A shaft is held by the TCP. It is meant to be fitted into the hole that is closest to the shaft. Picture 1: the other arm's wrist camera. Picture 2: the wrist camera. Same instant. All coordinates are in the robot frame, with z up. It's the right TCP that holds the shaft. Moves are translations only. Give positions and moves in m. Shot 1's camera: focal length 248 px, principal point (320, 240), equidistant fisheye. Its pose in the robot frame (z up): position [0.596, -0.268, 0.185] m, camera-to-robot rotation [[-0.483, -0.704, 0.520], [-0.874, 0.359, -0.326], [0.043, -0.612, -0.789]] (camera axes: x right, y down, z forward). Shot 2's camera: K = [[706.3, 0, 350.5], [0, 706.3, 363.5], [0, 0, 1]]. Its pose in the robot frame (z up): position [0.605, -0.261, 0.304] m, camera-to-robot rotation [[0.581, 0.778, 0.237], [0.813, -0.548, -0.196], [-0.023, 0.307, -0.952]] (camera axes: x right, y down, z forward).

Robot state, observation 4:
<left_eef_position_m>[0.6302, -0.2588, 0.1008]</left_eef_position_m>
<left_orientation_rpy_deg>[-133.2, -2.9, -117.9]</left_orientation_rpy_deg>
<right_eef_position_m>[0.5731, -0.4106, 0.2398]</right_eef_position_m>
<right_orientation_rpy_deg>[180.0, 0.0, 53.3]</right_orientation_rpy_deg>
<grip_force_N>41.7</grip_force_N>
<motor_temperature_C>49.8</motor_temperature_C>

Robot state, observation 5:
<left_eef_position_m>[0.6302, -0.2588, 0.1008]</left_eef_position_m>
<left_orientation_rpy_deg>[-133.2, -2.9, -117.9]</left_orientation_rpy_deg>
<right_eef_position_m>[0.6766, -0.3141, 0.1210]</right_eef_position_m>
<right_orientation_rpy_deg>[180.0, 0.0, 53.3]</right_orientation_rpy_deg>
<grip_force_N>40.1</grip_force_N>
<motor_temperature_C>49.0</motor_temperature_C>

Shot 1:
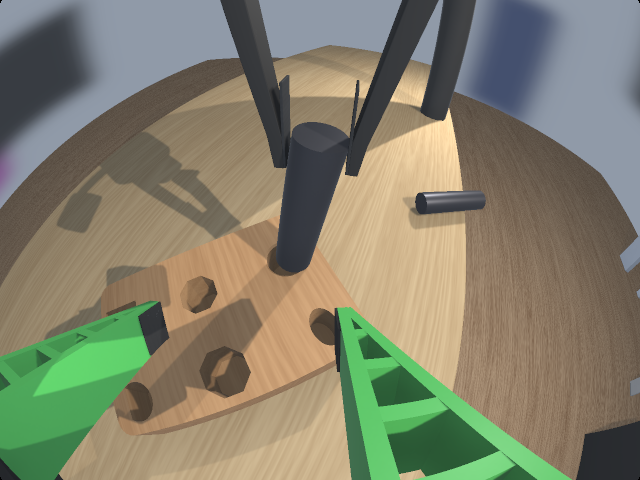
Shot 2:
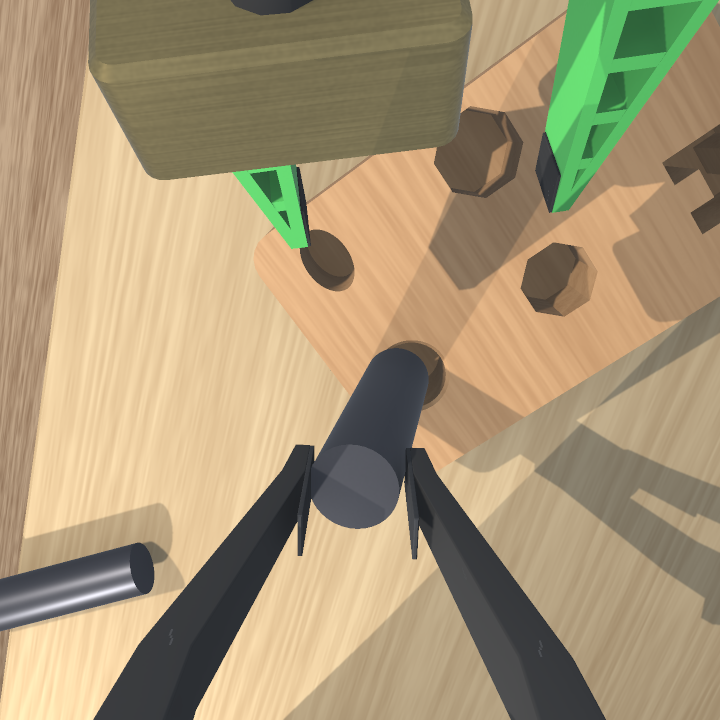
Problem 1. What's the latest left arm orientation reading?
[-133.2, -2.9, -117.9]
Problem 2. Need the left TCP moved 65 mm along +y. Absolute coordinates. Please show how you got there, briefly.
Now at [0.6302, -0.2588, 0.1008]
Move by [0.0000, 0.0650, 0.0000]
x: 0.6302 + 0.0000 = 0.6302
y: -0.2588 + 0.0650 = -0.1938
z: 0.1008 + 0.0000 = 0.1008
=> [0.6302, -0.1938, 0.1008]
